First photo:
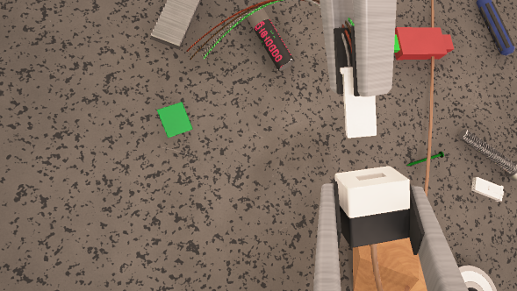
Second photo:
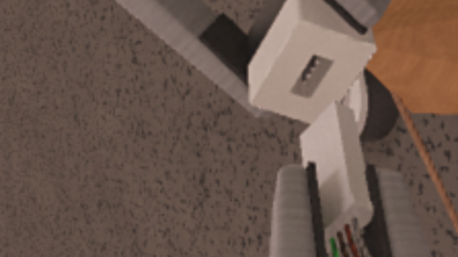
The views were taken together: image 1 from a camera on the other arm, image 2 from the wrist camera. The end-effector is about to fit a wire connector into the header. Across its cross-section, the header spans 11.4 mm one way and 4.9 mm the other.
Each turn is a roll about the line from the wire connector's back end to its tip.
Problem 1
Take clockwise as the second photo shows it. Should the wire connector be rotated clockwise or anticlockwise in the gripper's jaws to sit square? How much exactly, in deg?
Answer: Anticlockwise, 29°

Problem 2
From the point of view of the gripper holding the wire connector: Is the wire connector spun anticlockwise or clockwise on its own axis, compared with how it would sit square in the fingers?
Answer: Clockwise

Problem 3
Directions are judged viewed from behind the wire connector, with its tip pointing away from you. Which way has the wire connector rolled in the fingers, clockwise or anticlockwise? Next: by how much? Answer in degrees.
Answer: Clockwise, 29°

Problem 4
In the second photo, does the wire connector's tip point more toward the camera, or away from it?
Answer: Away
